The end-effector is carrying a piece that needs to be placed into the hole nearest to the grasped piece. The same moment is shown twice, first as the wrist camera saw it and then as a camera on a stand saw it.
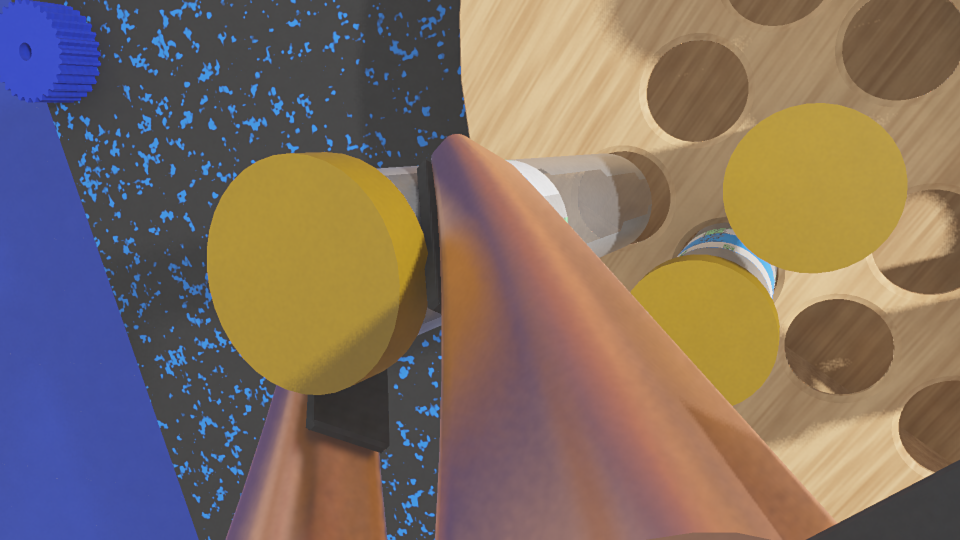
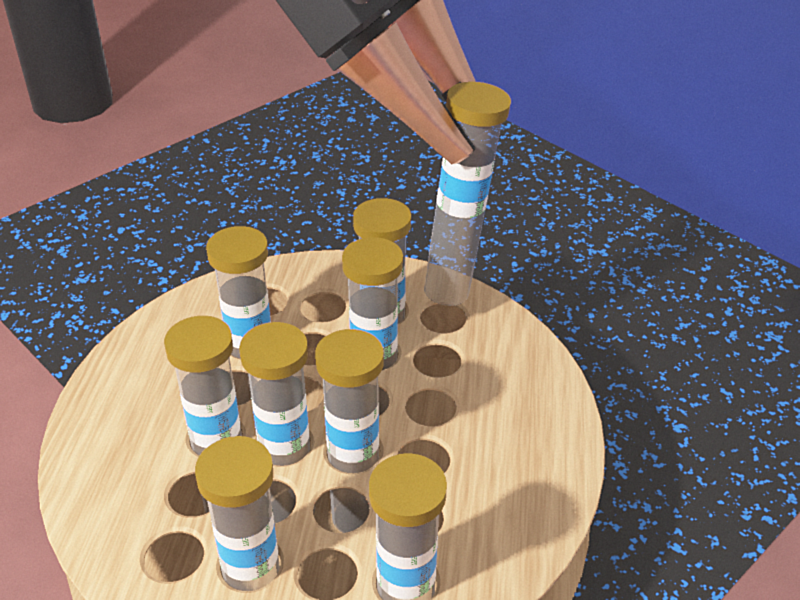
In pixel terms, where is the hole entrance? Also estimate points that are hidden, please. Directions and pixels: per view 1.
(621, 199)
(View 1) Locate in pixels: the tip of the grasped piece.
(604, 202)
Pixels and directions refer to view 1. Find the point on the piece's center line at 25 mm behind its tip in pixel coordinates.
(569, 211)
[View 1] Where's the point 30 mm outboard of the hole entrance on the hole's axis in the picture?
(594, 212)
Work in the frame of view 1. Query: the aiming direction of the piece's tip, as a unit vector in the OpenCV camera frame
[0.45, -0.15, 0.88]
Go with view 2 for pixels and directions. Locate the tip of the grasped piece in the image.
(446, 292)
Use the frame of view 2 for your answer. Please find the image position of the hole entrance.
(443, 315)
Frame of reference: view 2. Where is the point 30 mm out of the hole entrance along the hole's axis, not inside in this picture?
(445, 273)
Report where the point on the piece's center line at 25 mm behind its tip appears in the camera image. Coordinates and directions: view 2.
(452, 255)
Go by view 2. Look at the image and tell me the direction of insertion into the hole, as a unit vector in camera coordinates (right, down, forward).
[-0.01, 0.75, 0.66]
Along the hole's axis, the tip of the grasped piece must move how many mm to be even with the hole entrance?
18 mm
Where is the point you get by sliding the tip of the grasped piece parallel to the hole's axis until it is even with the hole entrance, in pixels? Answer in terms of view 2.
(445, 316)
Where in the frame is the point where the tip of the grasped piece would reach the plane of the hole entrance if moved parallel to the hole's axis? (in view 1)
(619, 195)
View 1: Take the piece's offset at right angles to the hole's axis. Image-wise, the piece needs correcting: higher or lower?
Lower
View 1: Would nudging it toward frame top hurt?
Yes
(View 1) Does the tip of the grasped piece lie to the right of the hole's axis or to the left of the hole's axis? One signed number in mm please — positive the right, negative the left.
-1
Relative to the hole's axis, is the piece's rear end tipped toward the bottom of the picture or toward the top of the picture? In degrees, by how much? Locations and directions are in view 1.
up, 2°
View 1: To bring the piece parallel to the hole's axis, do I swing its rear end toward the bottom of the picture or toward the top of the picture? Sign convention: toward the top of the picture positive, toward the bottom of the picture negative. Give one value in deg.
-2
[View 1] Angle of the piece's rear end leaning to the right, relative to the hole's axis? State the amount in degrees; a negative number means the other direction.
-5
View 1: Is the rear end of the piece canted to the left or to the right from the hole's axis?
left
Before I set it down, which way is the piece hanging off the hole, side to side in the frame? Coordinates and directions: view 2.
Right
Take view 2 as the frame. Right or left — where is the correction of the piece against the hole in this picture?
Left
